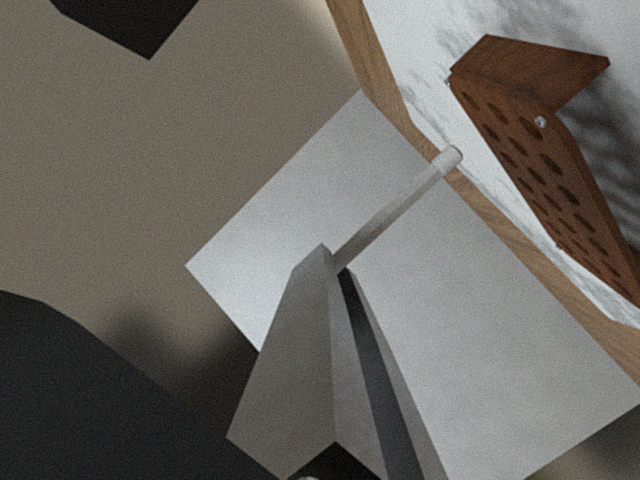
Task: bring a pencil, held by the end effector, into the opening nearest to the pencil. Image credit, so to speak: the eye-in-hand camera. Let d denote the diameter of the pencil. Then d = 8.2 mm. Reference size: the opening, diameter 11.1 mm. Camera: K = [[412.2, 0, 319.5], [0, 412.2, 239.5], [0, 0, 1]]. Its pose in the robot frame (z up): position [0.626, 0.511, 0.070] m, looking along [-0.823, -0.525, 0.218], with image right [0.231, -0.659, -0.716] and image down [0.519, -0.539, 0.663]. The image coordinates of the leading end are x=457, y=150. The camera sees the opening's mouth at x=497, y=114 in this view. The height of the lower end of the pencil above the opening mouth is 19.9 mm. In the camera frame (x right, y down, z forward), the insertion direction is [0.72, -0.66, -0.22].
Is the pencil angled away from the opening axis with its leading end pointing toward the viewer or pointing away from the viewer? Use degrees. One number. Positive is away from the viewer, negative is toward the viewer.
3

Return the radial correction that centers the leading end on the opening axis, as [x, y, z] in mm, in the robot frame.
[-0.6, -0.2, 0.0]

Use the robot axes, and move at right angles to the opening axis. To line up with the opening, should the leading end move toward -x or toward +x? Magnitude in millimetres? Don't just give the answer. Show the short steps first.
Move toward the bottom of the picture ≈ -0.2 mm, along [0.59, -0.81, 0.00]
Move away from the viewer ≈ 0.6 mm, along [-0.81, -0.59, 0.00]
x: -0.2 × 0.59 + 0.6 × -0.81 = -0.6 mm
Answer: -x, 0.6 mm

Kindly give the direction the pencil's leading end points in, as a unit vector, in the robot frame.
[-0.05, -0.02, -1.00]

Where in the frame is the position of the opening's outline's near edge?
x=500, y=111

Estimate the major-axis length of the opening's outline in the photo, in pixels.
28 px

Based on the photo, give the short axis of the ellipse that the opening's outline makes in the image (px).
8 px

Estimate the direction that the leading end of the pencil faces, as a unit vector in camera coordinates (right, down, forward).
[0.72, -0.68, -0.16]

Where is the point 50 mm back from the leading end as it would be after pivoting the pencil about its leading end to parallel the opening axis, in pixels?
x=364, y=234

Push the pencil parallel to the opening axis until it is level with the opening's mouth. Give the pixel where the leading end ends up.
x=498, y=114
